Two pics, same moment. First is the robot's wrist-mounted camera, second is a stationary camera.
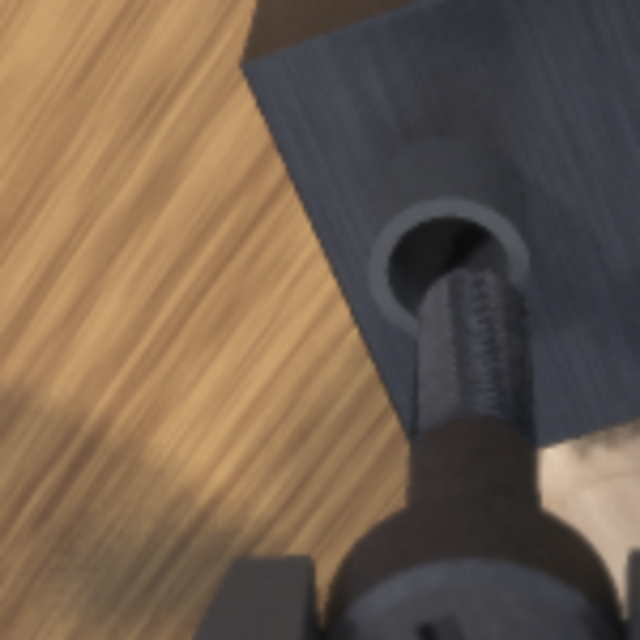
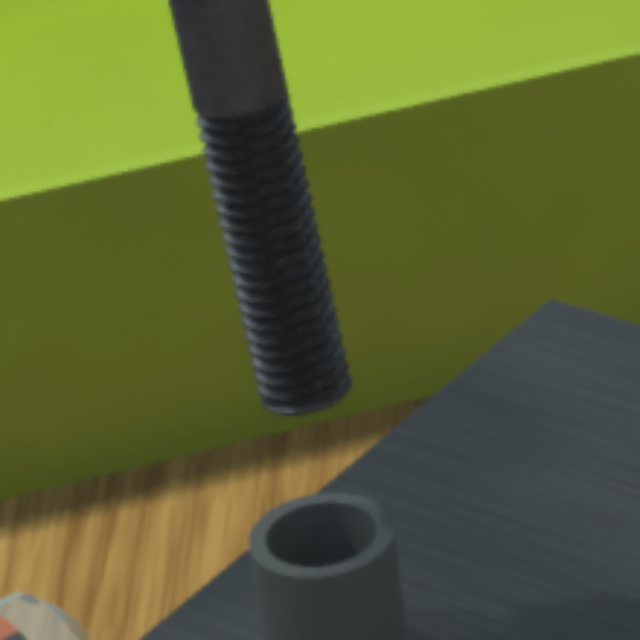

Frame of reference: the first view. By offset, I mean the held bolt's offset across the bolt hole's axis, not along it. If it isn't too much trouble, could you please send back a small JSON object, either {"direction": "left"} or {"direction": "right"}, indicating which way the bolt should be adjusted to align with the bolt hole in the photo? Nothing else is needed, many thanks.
{"direction": "left"}
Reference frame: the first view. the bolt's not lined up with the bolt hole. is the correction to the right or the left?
to the left
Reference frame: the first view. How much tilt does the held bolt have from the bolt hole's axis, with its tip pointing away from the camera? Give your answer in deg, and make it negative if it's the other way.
7.3
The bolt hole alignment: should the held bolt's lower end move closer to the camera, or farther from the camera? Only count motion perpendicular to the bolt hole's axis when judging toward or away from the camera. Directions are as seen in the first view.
Farther
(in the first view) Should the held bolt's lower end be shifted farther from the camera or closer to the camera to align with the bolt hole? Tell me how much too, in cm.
Farther, 0.2 cm
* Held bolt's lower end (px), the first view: (473, 317)
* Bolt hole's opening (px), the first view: (448, 272)
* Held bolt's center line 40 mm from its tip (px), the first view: (473, 578)
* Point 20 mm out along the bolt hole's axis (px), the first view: (449, 401)
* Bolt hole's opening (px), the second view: (321, 534)
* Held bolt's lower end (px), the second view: (306, 394)
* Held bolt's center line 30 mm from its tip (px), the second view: (232, 62)
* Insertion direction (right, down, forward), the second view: [0.11, 0.83, 0.54]
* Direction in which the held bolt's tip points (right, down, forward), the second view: [0.19, 0.87, 0.45]
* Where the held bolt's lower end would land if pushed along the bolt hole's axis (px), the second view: (323, 514)
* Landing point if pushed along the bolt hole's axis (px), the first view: (471, 244)
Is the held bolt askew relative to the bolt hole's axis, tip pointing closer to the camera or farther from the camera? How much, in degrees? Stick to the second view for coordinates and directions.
Closer, 6.1°
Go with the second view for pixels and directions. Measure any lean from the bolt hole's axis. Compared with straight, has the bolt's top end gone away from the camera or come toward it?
Away
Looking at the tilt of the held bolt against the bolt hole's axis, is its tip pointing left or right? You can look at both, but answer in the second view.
Right
